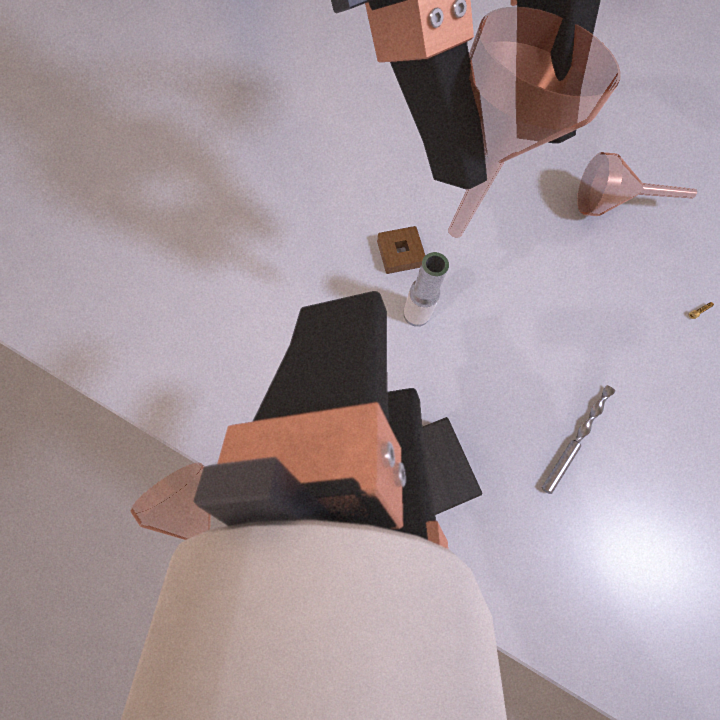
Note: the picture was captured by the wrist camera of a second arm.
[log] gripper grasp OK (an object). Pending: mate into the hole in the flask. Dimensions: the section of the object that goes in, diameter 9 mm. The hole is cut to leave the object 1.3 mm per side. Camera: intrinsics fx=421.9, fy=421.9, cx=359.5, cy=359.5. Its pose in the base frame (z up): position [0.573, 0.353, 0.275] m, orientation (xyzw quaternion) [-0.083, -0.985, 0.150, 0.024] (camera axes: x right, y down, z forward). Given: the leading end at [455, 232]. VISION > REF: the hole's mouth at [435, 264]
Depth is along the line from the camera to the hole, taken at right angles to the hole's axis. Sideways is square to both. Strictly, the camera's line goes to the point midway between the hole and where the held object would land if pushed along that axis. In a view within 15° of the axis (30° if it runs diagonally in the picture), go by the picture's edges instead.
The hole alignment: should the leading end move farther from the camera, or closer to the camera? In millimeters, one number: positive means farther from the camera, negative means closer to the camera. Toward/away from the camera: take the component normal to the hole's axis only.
+11
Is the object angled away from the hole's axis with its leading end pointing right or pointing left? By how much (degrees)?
4° left
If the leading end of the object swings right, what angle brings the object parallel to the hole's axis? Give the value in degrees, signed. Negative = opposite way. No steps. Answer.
+4
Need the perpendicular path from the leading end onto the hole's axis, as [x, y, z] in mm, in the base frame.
[-3.0, -11.6, 0.0]
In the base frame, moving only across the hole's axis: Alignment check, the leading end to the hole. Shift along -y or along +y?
-y
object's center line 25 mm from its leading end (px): [476, 191]
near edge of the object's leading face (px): [453, 237]
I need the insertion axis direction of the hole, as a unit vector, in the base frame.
[0.00, 0.00, -1.00]
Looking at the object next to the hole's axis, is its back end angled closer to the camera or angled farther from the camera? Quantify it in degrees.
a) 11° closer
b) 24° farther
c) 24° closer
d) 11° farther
d
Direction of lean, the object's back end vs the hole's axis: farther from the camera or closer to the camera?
farther
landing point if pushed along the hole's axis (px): [434, 281]
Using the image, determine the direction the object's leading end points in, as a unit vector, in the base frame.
[0.16, 0.12, -0.98]
